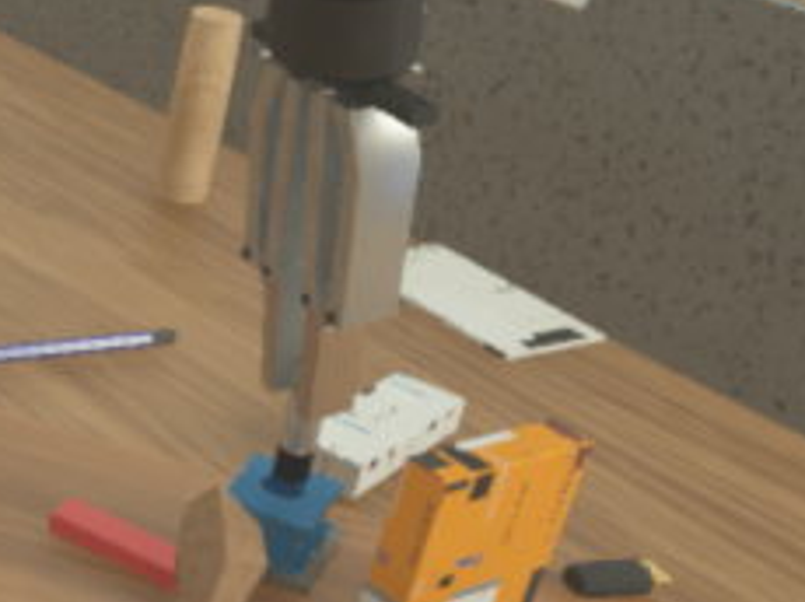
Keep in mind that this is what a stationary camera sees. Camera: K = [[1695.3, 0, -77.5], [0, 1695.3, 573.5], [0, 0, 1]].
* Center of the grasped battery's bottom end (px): [289, 475]
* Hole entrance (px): [283, 486]
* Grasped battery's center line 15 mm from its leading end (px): [297, 442]
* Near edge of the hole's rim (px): [280, 496]
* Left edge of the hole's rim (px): [261, 480]
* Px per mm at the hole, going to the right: 2.7
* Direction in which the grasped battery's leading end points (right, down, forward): [-0.08, 0.81, 0.58]
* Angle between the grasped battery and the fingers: 8°
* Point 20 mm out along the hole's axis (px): [295, 440]
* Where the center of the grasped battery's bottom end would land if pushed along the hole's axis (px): [287, 486]
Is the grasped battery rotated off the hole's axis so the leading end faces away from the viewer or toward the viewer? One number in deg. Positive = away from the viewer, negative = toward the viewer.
3
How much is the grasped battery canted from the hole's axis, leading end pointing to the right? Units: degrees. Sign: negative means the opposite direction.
1
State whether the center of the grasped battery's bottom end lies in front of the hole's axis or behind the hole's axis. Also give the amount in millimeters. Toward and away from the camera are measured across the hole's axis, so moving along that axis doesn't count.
Unclear from this view: somewhere between 4.0 mm in front and 9.0 mm behind. A closer look or another angle would help.
